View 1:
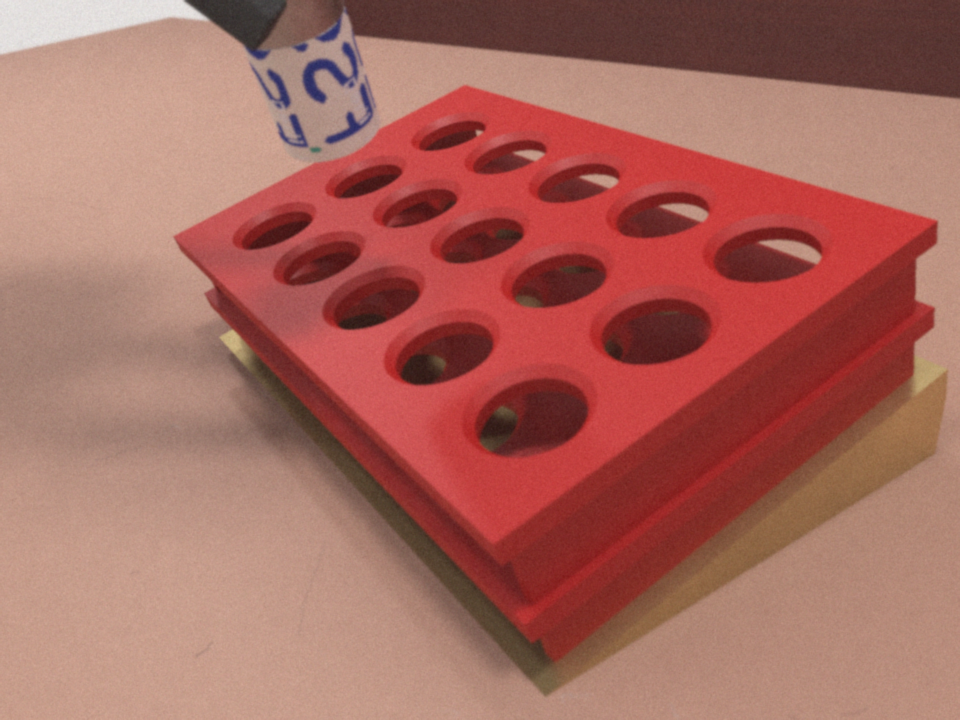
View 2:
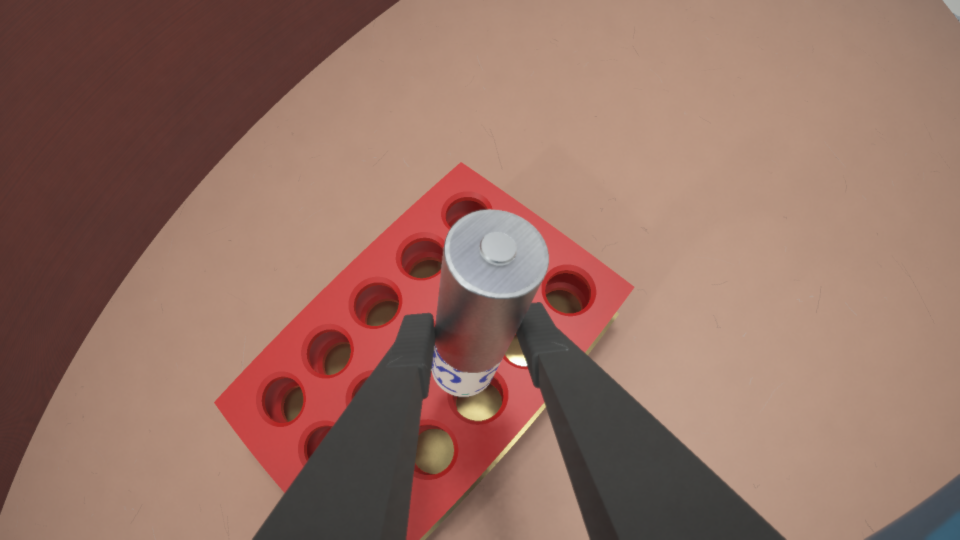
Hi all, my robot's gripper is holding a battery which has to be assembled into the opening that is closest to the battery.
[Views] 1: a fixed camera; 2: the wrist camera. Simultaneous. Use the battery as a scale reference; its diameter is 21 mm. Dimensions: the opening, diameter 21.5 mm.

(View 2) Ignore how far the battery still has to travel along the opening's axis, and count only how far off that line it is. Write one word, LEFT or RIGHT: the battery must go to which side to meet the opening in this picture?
RIGHT
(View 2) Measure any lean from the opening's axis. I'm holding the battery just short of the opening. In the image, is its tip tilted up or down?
Down
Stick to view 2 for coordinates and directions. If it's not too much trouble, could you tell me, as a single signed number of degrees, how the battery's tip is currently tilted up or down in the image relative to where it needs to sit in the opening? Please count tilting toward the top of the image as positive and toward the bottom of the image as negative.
-6.4°
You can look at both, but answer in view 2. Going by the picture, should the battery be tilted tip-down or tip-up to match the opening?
tip-up
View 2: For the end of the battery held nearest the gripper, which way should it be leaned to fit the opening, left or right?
left
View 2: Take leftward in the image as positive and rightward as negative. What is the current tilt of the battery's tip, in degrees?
8.6°
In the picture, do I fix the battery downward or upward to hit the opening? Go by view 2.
Fix it downward in the picture.
